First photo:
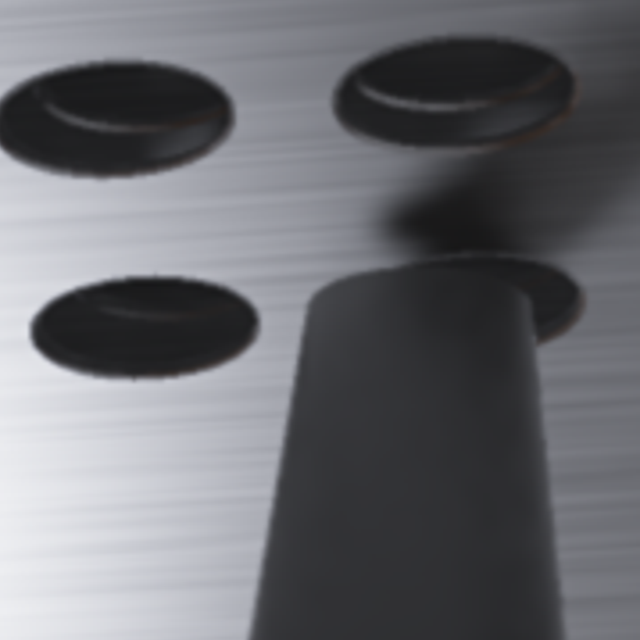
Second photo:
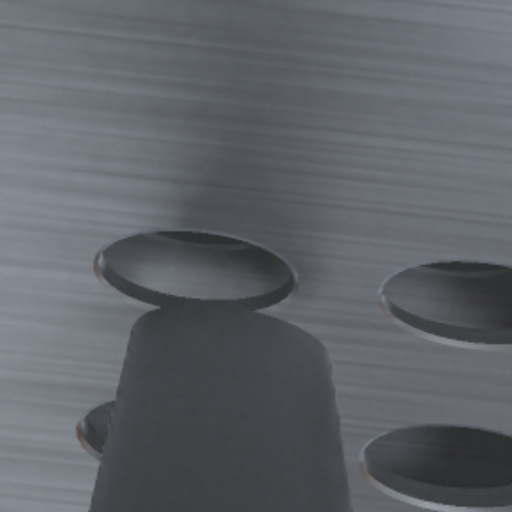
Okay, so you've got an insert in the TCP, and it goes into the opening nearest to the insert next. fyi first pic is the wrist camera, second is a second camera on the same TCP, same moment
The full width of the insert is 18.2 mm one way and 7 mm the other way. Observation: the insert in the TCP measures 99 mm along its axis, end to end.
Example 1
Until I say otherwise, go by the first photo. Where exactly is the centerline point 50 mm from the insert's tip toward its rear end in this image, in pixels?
(409, 578)
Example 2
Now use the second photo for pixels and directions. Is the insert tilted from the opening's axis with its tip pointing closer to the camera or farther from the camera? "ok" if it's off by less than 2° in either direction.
Farther
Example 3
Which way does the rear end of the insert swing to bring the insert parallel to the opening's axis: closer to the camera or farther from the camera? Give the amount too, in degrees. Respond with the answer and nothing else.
Farther, 3°
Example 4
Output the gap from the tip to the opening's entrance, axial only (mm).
8.3 mm
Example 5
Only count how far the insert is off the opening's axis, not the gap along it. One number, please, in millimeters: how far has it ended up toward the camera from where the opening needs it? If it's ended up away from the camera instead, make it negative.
-2.7 mm
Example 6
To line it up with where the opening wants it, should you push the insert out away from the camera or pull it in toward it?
Pull in
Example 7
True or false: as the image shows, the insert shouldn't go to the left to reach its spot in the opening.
False
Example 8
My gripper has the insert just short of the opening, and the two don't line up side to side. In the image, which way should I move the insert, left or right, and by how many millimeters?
Left, 3.8 mm
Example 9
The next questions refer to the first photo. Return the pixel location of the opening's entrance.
(468, 307)
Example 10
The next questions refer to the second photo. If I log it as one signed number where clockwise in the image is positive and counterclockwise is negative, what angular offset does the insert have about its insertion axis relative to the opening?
4°
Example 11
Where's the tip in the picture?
(231, 341)
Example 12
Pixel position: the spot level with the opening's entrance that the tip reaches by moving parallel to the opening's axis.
(232, 304)
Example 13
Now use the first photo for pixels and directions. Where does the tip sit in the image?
(419, 305)
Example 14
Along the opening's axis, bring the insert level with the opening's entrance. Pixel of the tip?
(421, 278)
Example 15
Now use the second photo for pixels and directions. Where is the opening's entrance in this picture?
(196, 274)
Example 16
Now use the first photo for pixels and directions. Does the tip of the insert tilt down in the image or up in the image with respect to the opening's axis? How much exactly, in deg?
Up, 3°
